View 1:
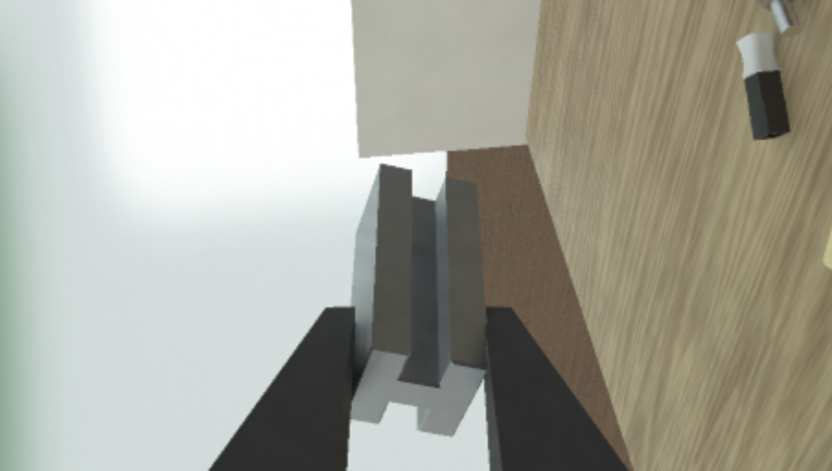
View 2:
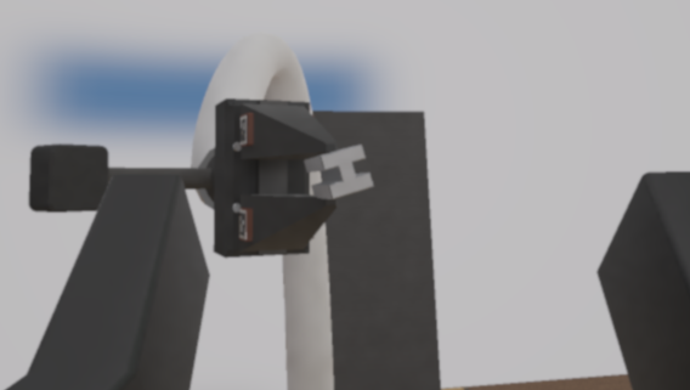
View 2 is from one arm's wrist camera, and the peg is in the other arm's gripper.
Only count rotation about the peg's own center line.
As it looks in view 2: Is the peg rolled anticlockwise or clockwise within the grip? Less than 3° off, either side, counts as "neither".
Anticlockwise
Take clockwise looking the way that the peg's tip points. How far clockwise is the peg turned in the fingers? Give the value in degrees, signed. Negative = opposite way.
16
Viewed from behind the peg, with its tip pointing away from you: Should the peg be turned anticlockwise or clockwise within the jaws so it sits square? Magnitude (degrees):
16° anticlockwise
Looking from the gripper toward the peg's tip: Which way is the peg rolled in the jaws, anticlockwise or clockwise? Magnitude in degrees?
16° clockwise
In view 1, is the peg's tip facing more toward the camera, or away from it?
Away
